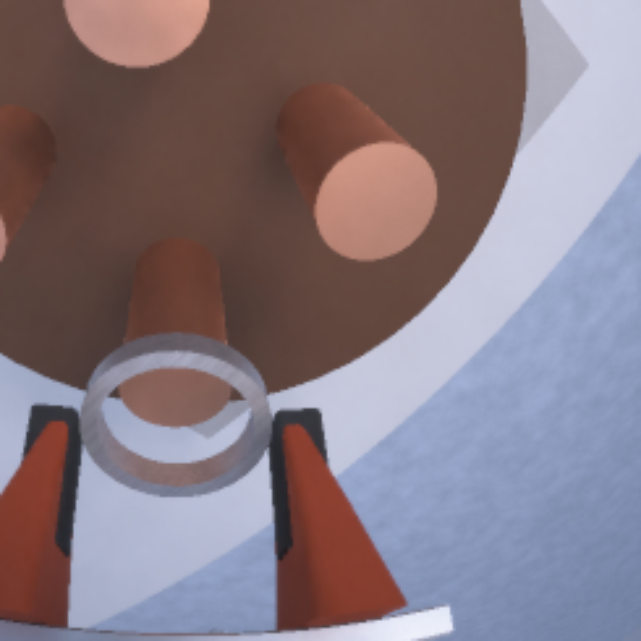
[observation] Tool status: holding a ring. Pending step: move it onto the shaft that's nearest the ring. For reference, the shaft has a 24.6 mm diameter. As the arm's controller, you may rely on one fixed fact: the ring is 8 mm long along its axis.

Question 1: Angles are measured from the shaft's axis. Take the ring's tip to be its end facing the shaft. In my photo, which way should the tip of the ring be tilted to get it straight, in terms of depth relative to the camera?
Toward the camera
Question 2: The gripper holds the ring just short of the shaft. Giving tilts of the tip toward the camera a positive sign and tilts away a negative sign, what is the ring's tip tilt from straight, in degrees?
-9.5°
